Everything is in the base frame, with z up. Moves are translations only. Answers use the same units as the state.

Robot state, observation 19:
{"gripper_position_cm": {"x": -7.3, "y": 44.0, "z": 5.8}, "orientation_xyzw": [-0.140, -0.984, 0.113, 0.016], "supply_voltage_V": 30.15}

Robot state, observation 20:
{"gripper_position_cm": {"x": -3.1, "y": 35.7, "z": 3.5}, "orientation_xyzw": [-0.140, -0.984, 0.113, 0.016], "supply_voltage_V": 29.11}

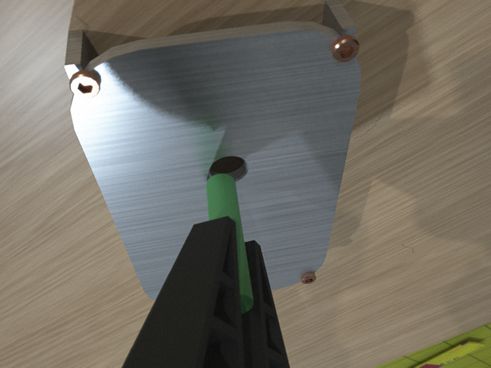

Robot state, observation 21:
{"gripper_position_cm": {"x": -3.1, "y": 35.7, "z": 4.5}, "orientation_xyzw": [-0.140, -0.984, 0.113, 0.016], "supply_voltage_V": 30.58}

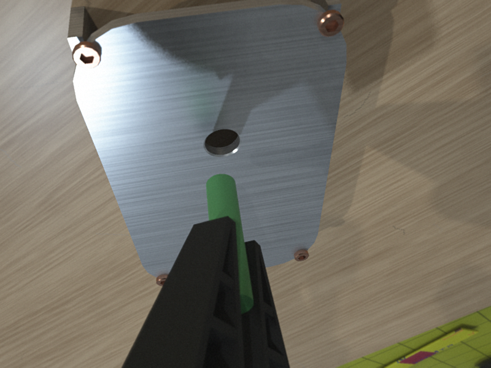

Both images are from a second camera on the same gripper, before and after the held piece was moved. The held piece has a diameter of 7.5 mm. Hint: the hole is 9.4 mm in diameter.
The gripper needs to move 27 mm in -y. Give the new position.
{"x": -3.1, "y": 33.0, "z": 4.5}

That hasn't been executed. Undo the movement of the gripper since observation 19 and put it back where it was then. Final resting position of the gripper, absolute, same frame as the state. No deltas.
{"x": -7.3, "y": 44.0, "z": 5.8}
